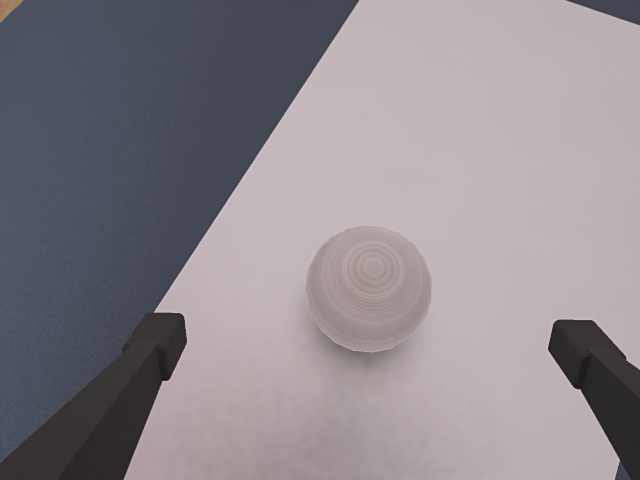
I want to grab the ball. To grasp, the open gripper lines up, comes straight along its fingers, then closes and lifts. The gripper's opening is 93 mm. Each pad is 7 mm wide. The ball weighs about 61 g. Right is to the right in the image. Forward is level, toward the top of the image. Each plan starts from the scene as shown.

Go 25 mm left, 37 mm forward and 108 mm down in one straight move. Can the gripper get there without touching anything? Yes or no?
No

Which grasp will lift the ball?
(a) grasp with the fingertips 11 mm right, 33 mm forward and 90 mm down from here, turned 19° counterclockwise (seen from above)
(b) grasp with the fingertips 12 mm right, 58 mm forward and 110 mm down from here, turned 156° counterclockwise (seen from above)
(a)

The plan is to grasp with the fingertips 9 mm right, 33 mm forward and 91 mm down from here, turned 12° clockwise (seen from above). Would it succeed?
Yes.

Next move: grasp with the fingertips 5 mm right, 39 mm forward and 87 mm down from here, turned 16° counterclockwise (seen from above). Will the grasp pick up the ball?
Yes

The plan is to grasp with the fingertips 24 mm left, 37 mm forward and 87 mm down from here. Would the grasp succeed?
No

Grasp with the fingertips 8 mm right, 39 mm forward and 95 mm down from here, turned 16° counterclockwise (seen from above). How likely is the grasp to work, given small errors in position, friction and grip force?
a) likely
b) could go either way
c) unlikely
a

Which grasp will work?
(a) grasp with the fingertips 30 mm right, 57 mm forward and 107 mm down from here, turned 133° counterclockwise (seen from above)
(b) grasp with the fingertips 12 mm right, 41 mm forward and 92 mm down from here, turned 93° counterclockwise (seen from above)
(b)

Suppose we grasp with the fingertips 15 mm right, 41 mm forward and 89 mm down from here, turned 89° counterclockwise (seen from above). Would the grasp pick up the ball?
Yes.
